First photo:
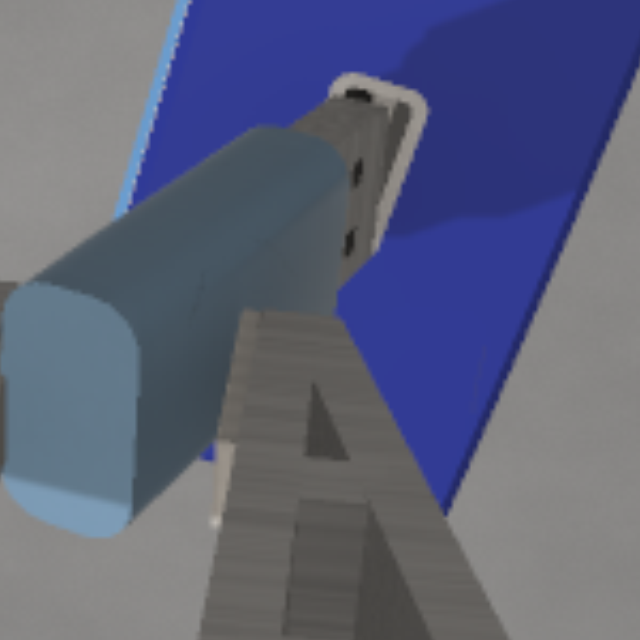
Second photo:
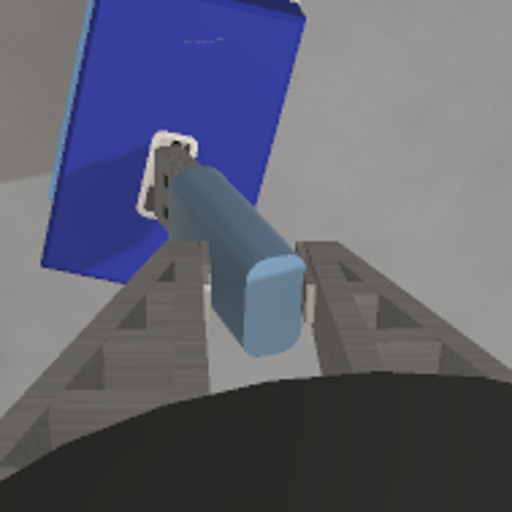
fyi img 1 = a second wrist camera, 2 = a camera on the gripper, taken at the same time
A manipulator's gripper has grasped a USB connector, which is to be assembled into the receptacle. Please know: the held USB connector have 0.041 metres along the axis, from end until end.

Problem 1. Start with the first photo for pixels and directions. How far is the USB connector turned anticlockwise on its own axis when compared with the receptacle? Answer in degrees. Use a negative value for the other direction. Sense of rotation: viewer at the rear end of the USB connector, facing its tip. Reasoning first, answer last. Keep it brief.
Across its tip, its midline runs from x=325, y=169 to x=382, y=183
Matched to the receptacle, that would run from x=326, y=163 to x=380, y=189
So it's rolled about 13° anticlockwise
Answer: 13
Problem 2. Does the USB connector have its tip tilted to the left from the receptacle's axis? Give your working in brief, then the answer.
Tip at x=353, y=176
30 mm back along its center line: x=163, y=334
If it were straight, that would be at x=330, y=403
The difference has a component of 173.9 px to the left
At about 17.25 px/mm, that's 173.9 / 17.25 = 10.1 mm
Its rear end leans asin(10.1 / 30) = 20° that way, so its tip points to the right
Answer: No
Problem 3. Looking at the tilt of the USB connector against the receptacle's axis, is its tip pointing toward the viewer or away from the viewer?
Away
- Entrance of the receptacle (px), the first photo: x=354, y=169
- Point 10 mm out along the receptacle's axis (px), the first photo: x=348, y=232
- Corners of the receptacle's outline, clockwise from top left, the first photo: x=347, y=84, x=415, y=105, x=361, y=250, x=296, y=231
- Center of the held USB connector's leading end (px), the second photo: x=167, y=180
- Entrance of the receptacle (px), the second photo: x=167, y=177
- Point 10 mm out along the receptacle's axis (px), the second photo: x=166, y=199
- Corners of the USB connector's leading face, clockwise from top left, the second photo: x=154, y=146, x=181, y=143, x=180, y=212, x=153, y=215
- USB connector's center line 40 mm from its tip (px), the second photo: x=270, y=302
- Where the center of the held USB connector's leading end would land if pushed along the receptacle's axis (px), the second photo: x=167, y=177
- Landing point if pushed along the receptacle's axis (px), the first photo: x=354, y=169
